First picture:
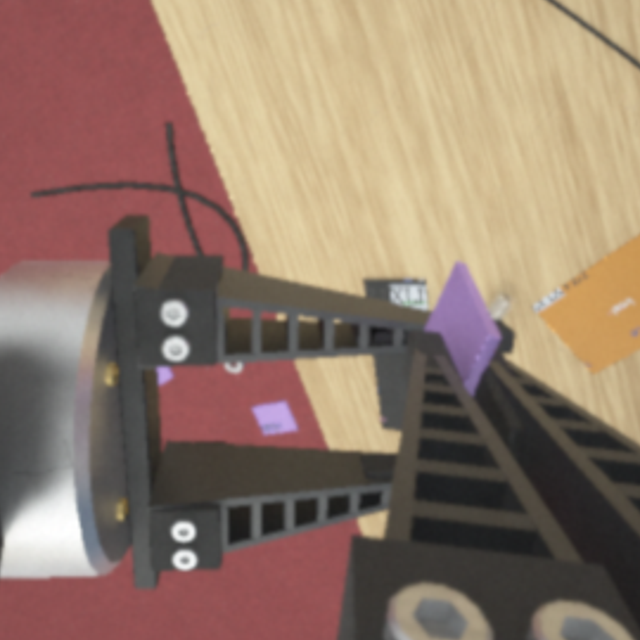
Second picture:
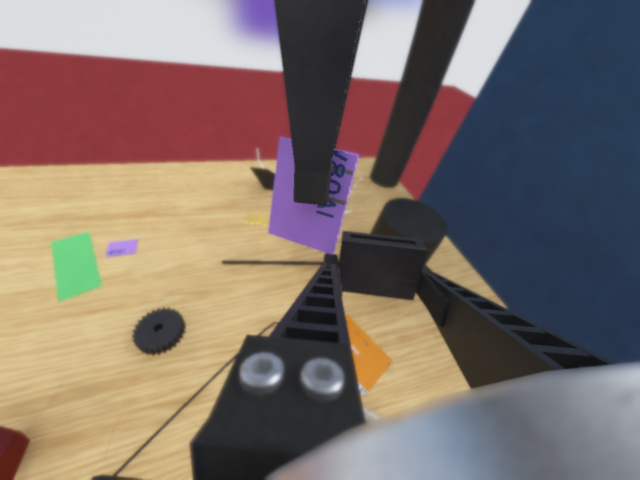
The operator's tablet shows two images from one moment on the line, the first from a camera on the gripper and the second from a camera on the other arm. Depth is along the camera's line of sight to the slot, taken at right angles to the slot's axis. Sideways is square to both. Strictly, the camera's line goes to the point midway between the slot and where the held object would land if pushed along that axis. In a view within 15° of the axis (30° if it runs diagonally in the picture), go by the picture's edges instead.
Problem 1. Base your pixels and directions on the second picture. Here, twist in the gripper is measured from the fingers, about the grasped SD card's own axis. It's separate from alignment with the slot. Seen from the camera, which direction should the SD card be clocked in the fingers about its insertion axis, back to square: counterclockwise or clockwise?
counterclockwise
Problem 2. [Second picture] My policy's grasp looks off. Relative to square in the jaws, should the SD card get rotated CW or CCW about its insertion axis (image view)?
CCW
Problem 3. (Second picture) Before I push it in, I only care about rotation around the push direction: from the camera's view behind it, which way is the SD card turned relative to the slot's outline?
Clockwise
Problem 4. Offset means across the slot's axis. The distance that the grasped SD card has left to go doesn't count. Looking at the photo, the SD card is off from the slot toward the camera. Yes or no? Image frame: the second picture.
Yes
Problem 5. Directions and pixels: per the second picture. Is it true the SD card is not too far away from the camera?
Yes
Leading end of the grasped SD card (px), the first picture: (437, 311)
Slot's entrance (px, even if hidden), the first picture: (482, 440)
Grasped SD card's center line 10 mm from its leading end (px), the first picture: (444, 333)
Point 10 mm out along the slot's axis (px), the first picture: (493, 465)
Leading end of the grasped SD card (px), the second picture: (300, 242)
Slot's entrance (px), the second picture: (382, 239)
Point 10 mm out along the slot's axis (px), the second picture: (387, 214)
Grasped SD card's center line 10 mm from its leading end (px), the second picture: (305, 215)
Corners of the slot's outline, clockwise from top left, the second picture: (350, 234), (414, 241), (416, 244), (350, 237)
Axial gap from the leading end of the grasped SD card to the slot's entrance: 1.6 mm
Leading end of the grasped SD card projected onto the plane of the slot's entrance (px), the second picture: (300, 247)
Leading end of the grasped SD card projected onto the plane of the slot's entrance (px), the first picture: (436, 309)
